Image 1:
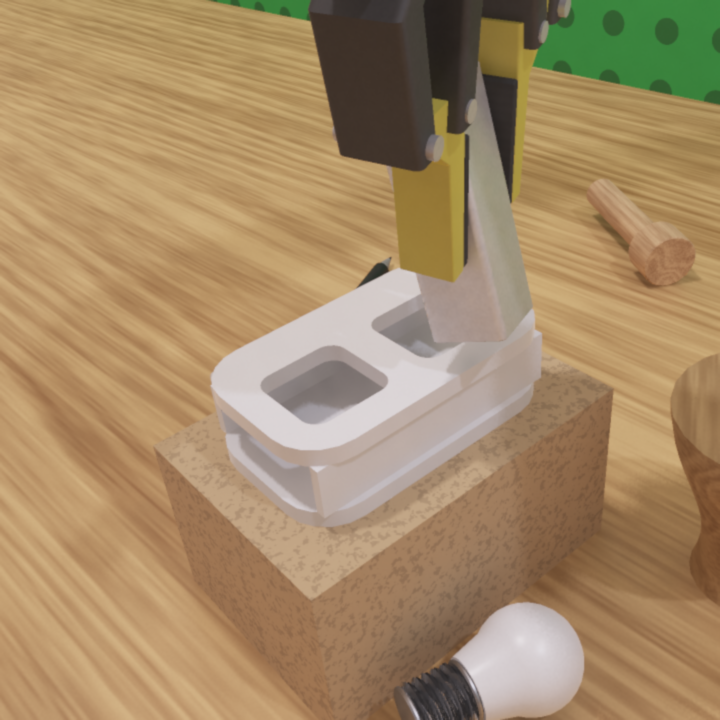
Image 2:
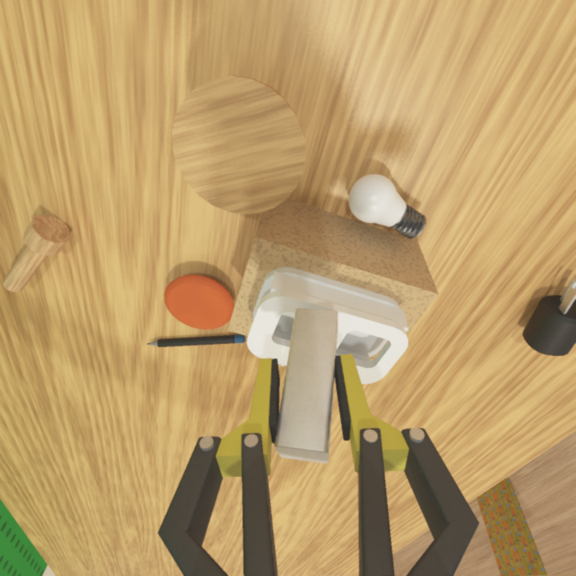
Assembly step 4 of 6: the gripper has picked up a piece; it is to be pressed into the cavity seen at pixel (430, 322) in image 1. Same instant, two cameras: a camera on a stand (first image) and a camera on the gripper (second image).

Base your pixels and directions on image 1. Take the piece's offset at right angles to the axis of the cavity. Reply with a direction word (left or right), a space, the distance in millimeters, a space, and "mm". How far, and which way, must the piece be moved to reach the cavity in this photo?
left 13.4 mm
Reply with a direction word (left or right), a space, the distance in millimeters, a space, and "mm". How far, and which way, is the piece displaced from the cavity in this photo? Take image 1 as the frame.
right 13.4 mm
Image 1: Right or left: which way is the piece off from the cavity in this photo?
It's off to the right.
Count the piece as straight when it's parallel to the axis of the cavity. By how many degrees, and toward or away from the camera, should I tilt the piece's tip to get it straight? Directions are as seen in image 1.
11 degrees, away from the camera.
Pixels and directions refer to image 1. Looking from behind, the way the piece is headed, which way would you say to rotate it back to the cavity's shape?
Clockwise.
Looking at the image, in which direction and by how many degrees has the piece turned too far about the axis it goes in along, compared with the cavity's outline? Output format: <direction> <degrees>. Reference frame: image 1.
counterclockwise 22
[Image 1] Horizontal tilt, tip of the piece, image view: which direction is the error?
Right
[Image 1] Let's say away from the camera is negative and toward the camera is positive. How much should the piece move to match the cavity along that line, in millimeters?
-17.7 mm
